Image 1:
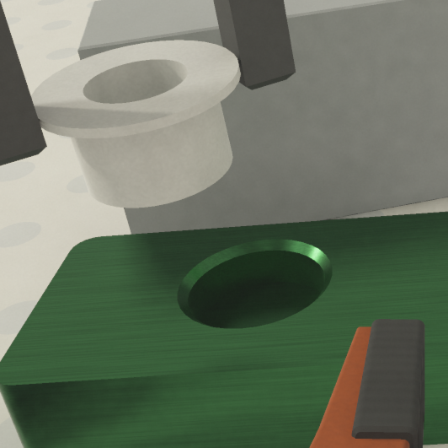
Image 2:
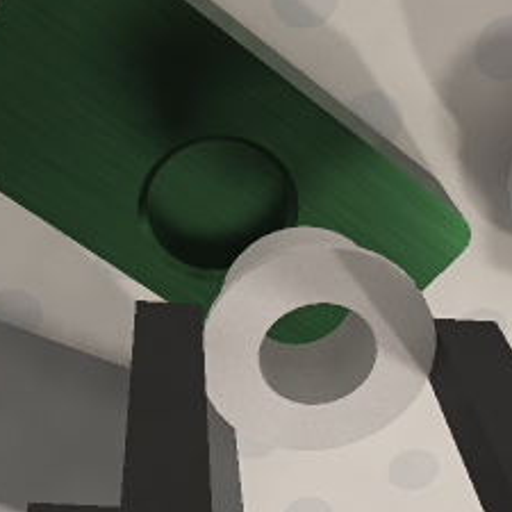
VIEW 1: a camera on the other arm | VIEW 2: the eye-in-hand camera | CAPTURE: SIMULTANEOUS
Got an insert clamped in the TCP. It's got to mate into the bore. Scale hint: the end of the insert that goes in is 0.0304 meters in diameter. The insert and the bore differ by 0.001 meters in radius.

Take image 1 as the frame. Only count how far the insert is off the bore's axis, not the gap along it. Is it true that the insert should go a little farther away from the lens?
Yes
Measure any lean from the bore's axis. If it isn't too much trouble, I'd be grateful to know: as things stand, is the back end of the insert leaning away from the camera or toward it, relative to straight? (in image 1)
Toward
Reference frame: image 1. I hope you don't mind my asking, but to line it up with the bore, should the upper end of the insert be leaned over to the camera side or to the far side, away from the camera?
Far side
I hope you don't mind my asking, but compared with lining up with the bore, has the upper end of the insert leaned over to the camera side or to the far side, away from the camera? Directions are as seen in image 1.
Camera side
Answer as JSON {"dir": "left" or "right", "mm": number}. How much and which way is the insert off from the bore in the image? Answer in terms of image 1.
{"dir": "left", "mm": 14.2}
